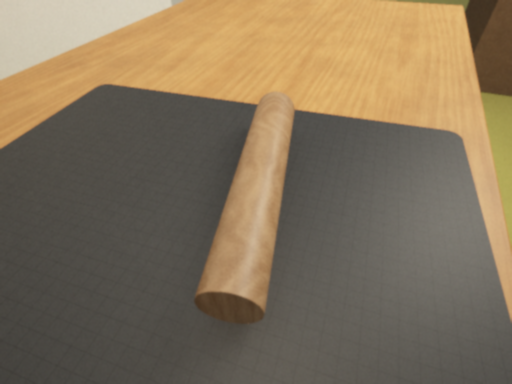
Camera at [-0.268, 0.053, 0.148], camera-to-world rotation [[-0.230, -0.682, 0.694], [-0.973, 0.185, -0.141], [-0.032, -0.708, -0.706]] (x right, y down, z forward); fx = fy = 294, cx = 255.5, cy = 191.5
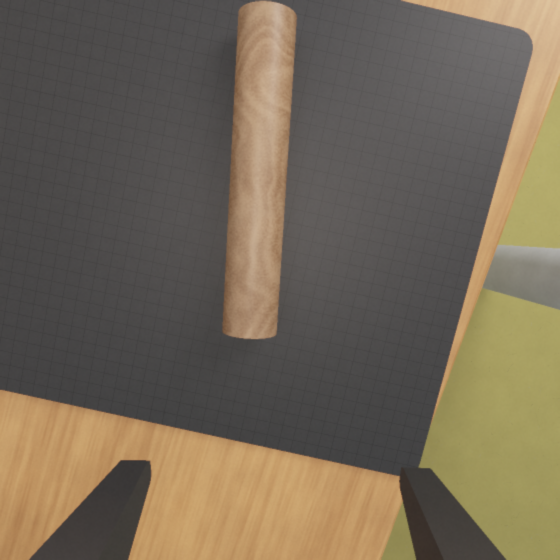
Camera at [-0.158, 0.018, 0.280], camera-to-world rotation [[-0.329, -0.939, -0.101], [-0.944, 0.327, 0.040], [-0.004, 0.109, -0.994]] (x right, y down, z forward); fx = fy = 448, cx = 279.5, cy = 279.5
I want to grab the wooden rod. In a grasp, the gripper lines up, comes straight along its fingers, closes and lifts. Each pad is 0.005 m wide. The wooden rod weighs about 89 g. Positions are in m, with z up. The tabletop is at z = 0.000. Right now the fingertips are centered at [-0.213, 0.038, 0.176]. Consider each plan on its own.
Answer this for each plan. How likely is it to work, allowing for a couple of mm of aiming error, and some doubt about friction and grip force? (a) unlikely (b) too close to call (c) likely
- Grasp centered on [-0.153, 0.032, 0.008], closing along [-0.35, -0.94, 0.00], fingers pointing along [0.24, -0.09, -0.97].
c
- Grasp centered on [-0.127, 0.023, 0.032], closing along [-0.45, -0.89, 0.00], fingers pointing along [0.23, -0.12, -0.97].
a
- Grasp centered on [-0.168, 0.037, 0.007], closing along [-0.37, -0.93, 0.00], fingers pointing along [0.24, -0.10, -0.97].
c
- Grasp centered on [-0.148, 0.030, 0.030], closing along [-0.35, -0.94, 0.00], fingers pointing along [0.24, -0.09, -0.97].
a
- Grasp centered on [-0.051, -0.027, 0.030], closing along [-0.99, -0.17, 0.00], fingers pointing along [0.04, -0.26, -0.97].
a
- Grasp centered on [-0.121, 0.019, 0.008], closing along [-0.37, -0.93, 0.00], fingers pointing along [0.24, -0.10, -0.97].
c
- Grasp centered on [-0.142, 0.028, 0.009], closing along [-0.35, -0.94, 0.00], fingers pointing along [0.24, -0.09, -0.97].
c
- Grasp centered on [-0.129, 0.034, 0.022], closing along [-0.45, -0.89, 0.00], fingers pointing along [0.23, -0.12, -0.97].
b
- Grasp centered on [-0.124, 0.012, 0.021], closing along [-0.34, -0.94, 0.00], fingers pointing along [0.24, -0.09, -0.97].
c
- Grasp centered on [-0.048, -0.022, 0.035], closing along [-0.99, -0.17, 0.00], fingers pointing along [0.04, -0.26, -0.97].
a
